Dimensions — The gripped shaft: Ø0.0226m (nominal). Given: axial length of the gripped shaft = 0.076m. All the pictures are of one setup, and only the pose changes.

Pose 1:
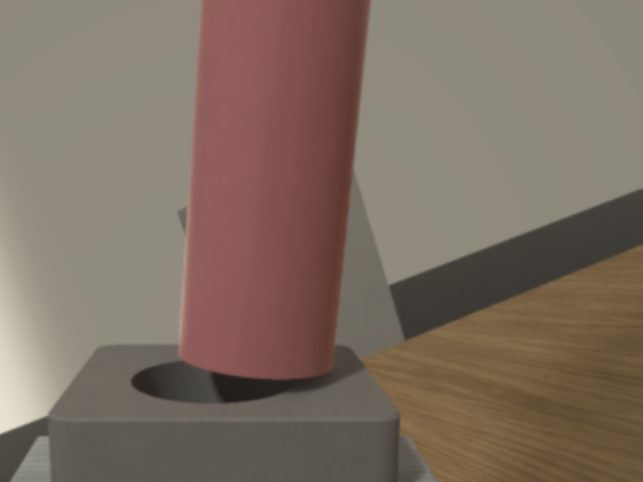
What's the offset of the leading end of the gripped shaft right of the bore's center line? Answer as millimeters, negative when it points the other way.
6
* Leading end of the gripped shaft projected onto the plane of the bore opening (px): (254, 376)

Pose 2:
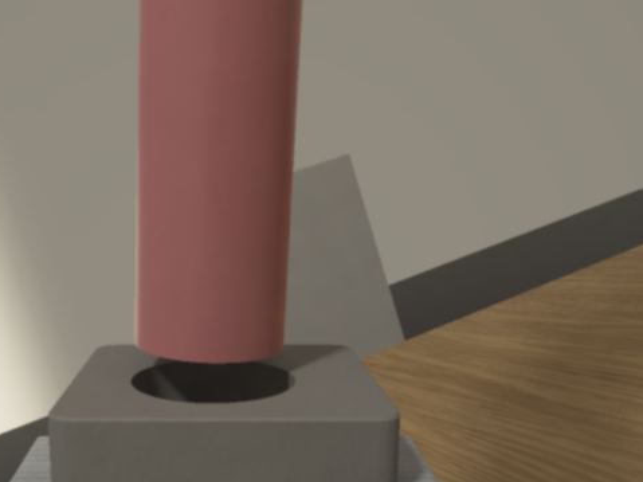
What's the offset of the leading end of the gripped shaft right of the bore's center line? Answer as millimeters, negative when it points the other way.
-1
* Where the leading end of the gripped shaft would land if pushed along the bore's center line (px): (209, 368)

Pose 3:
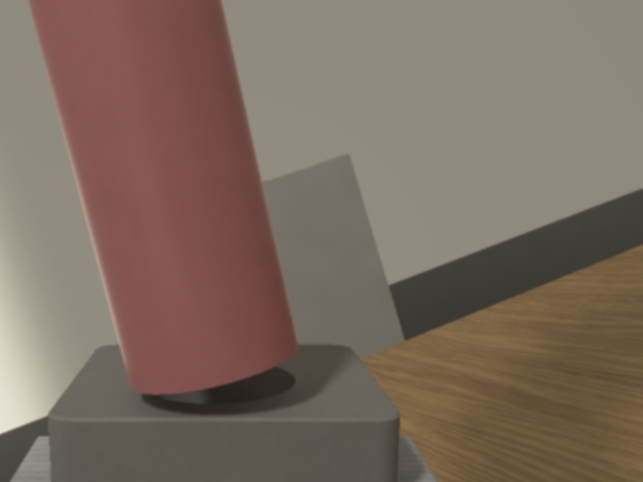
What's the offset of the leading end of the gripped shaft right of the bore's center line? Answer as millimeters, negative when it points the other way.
0
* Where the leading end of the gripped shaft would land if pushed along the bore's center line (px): (214, 397)

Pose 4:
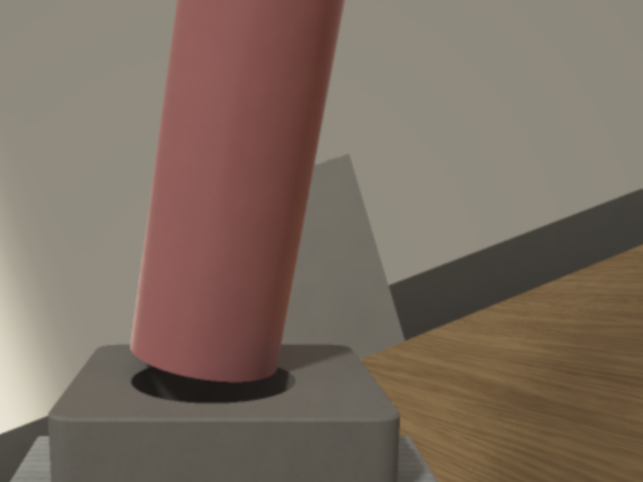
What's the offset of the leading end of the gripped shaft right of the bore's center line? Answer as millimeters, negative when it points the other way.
-1
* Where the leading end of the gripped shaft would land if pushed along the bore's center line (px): (203, 368)

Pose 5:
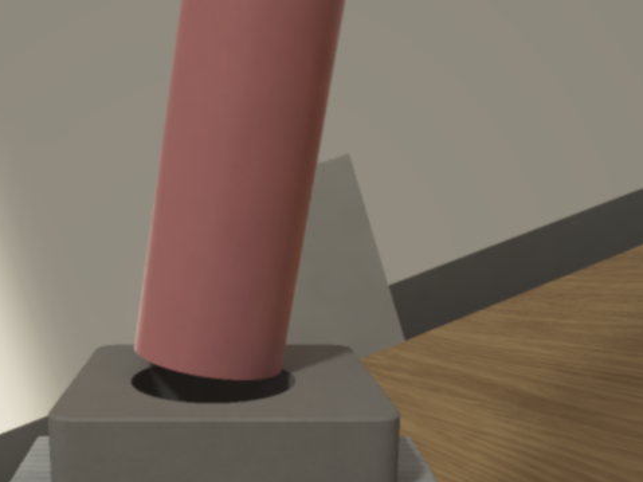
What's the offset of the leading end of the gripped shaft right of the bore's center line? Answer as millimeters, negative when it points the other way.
-1
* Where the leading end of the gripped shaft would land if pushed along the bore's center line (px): (208, 368)

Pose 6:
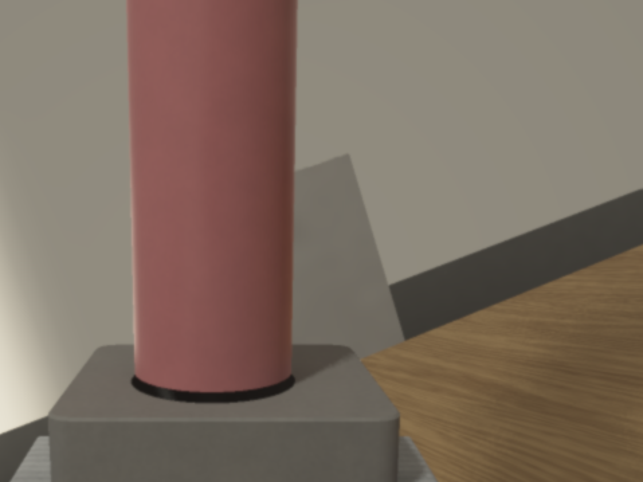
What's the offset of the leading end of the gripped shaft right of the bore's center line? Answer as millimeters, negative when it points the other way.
0
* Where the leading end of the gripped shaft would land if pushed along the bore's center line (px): (213, 378)

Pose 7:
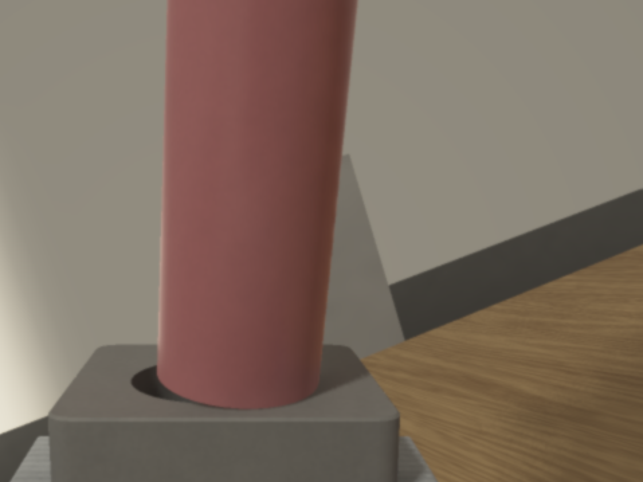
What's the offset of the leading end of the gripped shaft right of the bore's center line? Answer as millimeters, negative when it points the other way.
4
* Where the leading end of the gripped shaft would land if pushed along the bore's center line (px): (237, 385)

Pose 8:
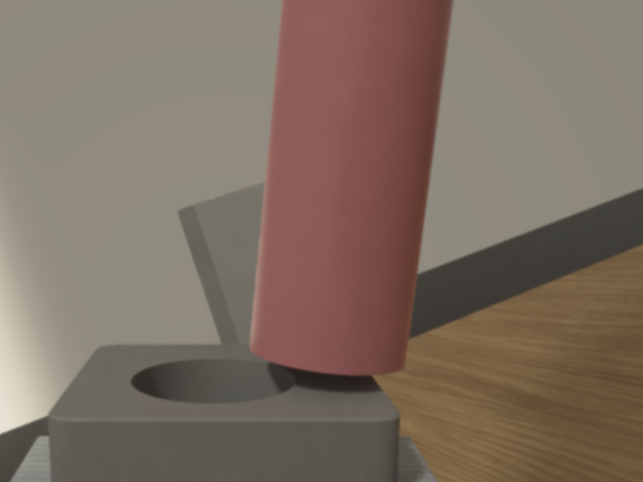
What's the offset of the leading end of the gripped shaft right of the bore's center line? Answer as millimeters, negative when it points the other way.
16
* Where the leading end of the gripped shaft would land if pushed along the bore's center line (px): (325, 376)
